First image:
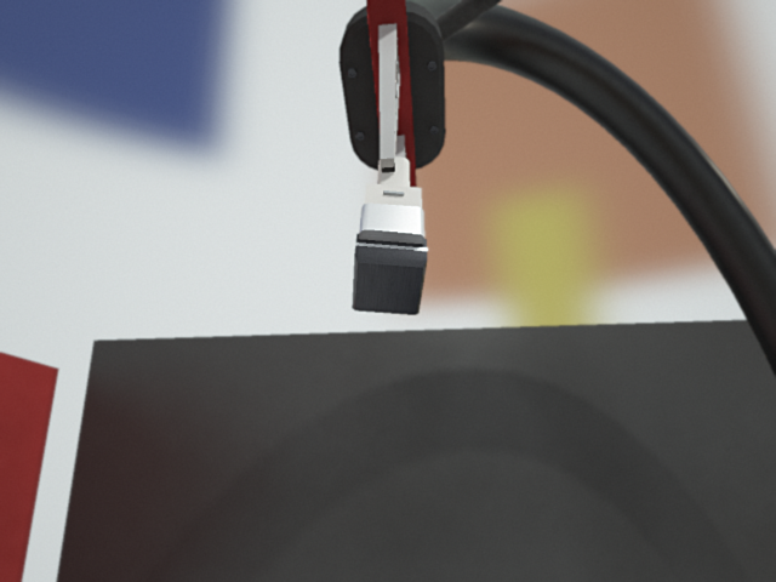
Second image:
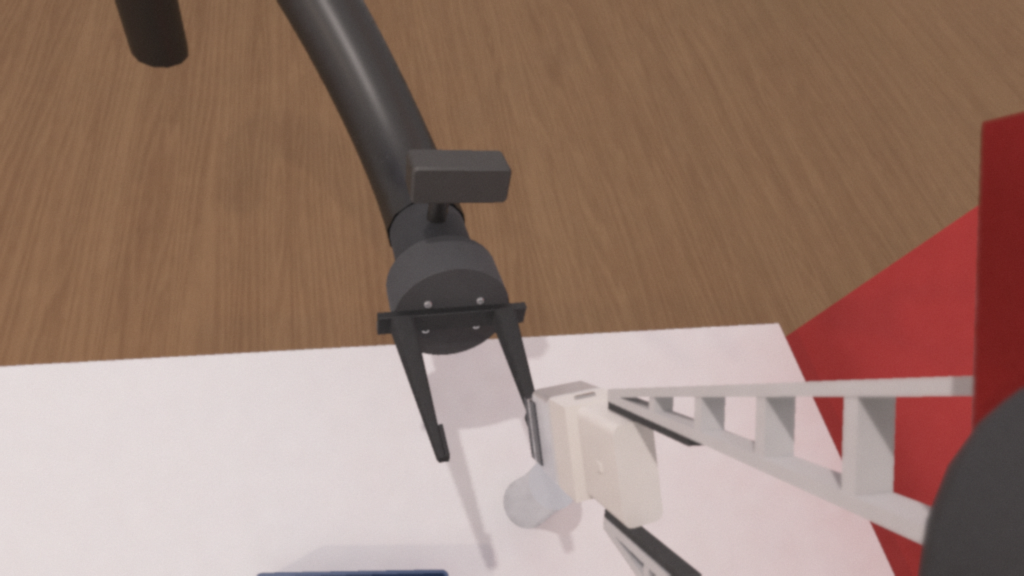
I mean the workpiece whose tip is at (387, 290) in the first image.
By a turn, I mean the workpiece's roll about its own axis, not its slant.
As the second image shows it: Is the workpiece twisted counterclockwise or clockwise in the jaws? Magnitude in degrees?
counterclockwise, 9.7°

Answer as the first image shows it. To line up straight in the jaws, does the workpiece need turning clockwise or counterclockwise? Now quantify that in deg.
counterclockwise, 9.7°

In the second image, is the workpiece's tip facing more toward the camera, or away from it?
away
